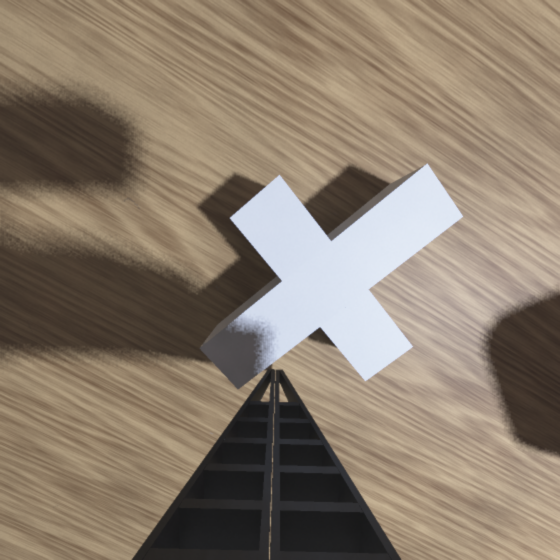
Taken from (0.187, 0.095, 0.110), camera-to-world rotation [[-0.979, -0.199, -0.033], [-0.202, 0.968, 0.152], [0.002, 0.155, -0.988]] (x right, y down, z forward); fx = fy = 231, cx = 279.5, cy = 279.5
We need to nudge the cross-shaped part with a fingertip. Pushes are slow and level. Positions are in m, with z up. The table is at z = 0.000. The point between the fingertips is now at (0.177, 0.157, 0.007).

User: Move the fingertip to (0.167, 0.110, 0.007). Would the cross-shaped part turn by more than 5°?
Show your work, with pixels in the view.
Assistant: The push goes from (275, 374) to (317, 285).
In the view, it goes mostly up.
The center of mass is at (319, 279).
The push's line passes through the center of mass.
Pushing up, through the center of mass, slides it with almost no turn.
Answer: No.
